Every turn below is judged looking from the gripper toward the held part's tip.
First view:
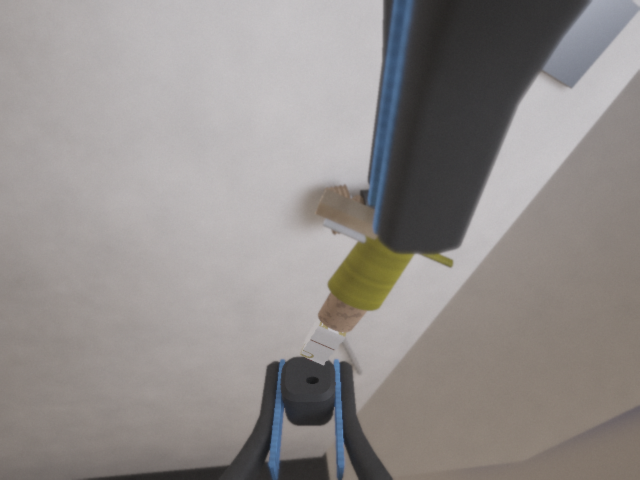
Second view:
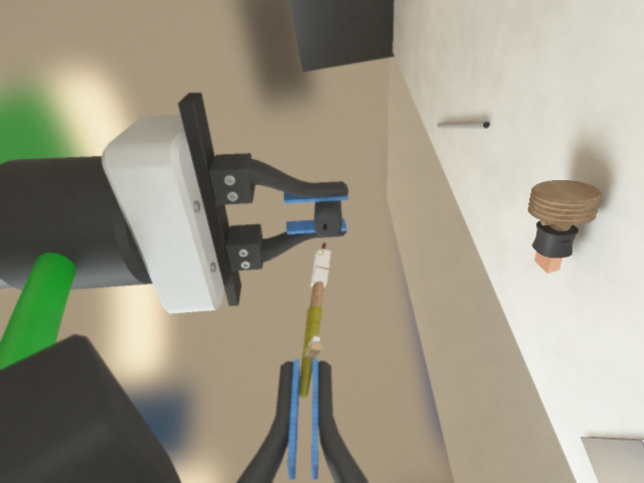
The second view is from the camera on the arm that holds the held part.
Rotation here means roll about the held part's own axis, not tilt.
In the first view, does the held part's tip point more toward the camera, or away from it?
away
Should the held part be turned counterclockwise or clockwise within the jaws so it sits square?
counterclockwise
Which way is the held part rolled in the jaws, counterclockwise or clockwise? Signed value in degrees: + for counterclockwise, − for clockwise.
-14
